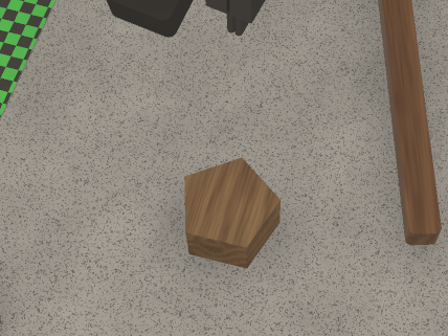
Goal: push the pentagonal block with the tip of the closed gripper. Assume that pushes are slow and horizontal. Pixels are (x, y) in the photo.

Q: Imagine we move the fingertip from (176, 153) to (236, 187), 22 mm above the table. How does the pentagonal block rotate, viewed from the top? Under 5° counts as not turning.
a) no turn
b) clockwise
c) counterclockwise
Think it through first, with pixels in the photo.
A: In the photo, it goes mostly right.
The center of mass is at (228, 213).
The push's line passes above the center of mass.
Pushing right, above the center of mass, turns it clockwise.
Answer: b
